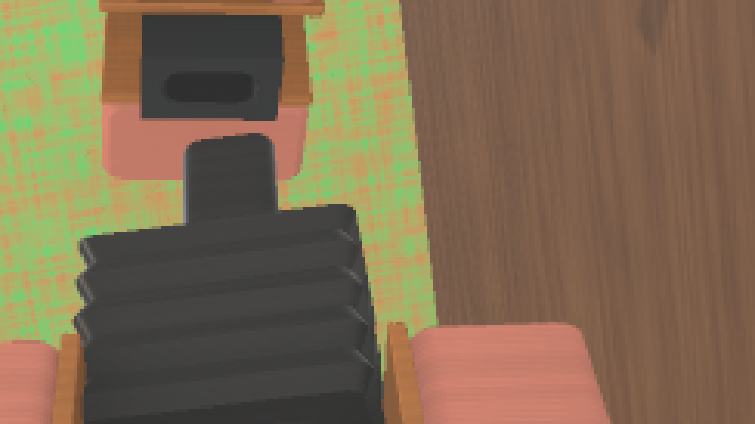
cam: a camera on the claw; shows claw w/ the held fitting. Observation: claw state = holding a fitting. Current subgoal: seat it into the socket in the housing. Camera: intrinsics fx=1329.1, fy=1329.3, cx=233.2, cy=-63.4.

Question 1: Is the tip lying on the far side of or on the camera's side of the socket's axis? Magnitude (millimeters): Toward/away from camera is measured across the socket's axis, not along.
camera's side, 2 mm
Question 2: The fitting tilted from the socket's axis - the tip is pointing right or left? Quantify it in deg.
0°
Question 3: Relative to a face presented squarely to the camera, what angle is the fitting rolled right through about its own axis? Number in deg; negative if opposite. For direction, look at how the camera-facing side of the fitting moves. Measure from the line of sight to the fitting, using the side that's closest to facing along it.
-9
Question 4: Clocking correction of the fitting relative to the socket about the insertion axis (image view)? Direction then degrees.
CW 13 deg
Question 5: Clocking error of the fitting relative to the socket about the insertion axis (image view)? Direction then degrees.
CCW 13 deg
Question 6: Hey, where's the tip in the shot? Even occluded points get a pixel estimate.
(228, 149)
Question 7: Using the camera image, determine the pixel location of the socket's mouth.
(211, 89)
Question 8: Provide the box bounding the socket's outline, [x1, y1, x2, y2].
[164, 73, 257, 105]
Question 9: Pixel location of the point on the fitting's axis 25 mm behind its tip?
(236, 392)
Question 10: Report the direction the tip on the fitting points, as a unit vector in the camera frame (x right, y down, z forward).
[-0.03, -0.66, 0.75]
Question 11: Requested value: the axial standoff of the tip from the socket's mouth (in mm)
9 mm
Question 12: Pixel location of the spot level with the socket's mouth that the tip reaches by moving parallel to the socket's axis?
(226, 75)
